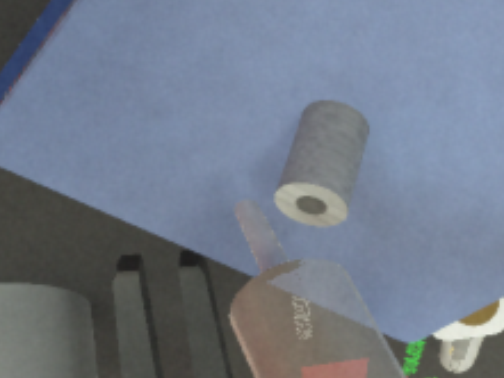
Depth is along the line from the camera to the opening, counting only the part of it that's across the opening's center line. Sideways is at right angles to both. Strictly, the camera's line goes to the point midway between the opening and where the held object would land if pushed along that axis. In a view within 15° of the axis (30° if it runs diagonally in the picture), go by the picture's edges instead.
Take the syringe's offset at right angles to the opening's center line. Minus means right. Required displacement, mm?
-8 mm
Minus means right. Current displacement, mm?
8 mm
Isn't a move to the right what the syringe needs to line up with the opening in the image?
Yes
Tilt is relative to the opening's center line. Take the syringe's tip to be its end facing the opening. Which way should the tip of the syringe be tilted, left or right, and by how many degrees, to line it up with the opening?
Right, 28.7 degrees
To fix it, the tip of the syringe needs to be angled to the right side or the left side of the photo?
It needs to be angled to the right side.
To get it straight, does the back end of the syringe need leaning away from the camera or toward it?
Away from the camera
